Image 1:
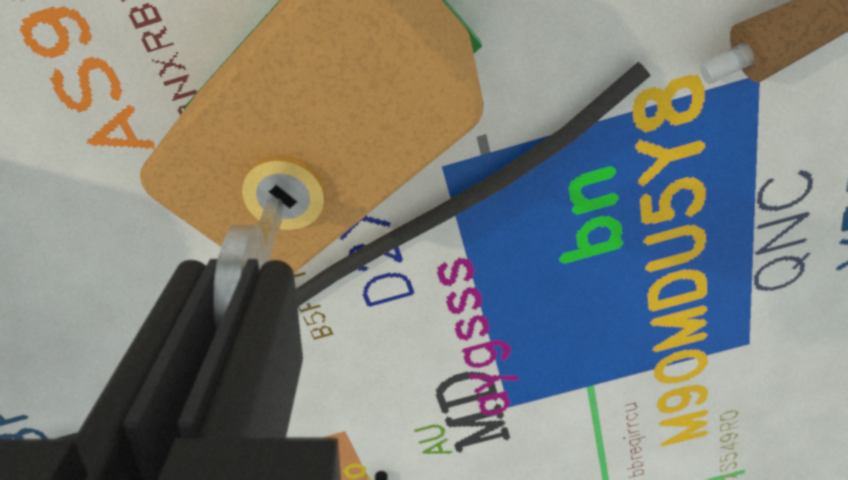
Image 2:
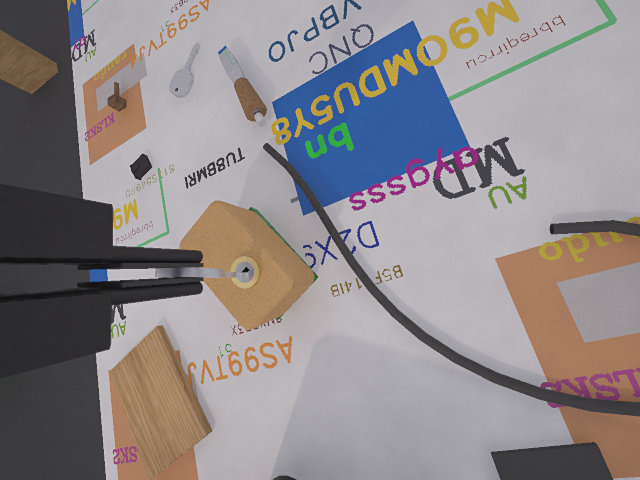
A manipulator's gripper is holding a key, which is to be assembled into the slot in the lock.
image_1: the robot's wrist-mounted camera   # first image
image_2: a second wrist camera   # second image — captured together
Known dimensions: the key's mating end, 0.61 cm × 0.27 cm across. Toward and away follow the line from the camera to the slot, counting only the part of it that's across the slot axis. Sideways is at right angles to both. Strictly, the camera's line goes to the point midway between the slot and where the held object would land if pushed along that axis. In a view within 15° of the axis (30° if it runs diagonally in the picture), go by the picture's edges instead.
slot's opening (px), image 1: (283, 196)
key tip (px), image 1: (276, 205)
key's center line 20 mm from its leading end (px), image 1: (263, 248)
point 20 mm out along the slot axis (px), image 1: (264, 250)
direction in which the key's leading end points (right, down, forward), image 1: [-0.08, -0.48, 0.87]
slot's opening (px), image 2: (244, 272)
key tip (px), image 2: (247, 275)
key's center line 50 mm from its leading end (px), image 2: (169, 272)
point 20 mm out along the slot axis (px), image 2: (223, 274)
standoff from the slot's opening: 0.000 m
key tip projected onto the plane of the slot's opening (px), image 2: (248, 275)
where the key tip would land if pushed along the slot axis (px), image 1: (276, 204)

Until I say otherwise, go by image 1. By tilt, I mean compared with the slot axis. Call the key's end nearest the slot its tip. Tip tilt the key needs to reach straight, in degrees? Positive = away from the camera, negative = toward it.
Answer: -9°

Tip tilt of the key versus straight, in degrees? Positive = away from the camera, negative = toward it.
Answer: +9°

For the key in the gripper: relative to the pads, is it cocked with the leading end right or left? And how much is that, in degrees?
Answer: left, 3°

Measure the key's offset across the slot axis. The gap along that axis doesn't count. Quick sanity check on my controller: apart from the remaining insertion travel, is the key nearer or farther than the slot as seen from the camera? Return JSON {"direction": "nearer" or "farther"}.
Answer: {"direction": "farther"}

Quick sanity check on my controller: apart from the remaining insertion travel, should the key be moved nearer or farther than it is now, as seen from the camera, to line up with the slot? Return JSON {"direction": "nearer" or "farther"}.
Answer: {"direction": "nearer"}

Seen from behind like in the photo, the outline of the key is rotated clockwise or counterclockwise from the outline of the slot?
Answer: clockwise

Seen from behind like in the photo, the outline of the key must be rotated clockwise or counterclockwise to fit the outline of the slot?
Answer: counterclockwise

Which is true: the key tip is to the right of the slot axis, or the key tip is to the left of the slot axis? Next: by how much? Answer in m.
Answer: left, 0.001 m

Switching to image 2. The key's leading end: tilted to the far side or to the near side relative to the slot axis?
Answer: near side

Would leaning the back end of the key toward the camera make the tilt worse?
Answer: No
